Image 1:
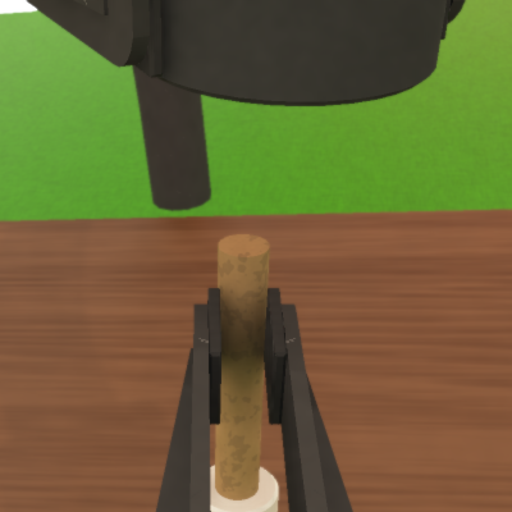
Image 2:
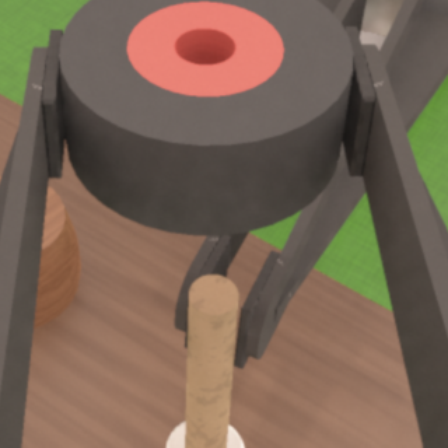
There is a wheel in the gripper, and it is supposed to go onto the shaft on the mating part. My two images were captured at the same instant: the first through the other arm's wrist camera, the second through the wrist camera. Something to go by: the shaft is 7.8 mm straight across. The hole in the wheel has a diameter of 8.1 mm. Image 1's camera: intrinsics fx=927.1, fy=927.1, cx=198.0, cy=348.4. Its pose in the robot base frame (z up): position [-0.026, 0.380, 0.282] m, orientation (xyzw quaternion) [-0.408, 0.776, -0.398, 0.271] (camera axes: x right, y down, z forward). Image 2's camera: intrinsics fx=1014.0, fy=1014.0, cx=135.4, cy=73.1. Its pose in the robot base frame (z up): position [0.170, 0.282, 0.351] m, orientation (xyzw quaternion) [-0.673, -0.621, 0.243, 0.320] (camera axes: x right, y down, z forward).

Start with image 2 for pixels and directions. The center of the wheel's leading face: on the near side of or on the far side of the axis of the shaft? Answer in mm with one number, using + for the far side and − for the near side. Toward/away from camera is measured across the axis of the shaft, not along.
5.1
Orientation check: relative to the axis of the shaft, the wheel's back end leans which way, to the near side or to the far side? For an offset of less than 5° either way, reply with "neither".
neither
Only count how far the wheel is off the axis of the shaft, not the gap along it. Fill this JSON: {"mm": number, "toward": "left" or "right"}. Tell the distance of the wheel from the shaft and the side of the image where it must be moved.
{"mm": 2.7, "toward": "right"}
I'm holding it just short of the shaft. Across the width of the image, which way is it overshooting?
To the left.
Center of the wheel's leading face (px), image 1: [284, 56]
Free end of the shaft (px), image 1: [243, 245]
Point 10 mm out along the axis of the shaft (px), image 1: [245, 182]
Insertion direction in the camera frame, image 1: [0.00, 0.84, 0.54]
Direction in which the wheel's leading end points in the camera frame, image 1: [-0.01, 0.83, 0.56]
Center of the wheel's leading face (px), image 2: [202, 138]
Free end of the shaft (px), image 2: [213, 294]
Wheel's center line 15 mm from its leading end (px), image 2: [204, 54]
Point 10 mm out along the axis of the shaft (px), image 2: [215, 253]
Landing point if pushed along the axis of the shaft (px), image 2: [197, 267]
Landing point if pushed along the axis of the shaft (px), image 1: [274, 256]
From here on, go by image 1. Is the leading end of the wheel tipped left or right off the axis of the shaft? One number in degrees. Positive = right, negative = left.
-1
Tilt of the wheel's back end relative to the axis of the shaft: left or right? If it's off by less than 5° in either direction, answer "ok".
ok
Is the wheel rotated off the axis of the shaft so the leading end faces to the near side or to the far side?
Far side
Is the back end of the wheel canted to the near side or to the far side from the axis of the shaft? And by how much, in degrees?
Near side, 2°
